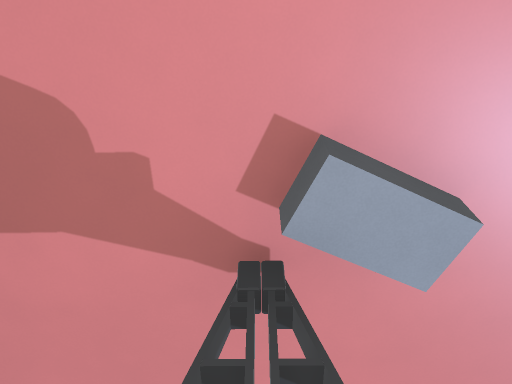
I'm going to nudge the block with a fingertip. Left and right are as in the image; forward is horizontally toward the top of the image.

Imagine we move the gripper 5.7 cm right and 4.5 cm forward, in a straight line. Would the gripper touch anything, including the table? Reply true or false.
true

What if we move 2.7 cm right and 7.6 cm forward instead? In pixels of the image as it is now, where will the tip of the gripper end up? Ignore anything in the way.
[360, 52]

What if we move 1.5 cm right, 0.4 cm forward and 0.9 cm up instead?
[305, 279]
